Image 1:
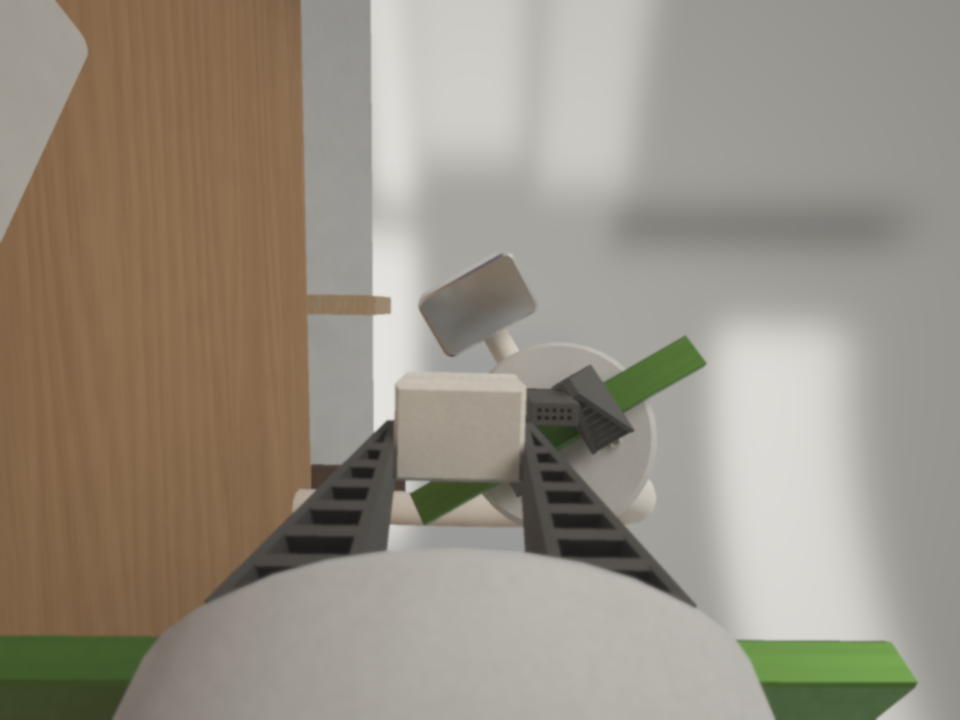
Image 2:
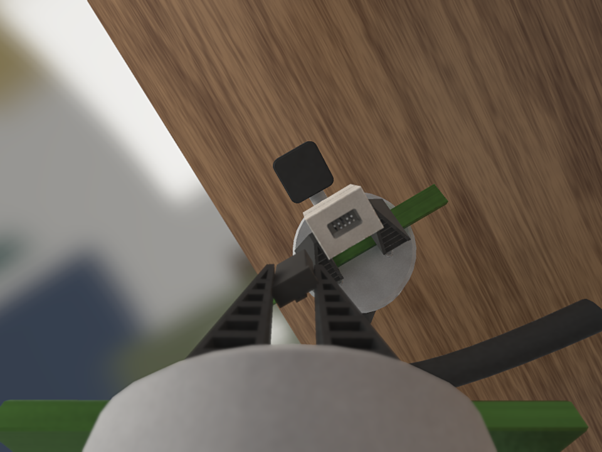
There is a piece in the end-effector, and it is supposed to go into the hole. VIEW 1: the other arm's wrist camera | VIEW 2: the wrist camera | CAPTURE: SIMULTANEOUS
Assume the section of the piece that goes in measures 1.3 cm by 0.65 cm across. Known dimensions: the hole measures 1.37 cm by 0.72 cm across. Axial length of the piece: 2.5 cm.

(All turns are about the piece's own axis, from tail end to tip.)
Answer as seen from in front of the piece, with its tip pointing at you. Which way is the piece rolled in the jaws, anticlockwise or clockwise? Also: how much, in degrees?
Clockwise, 31°
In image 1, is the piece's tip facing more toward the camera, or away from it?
Toward
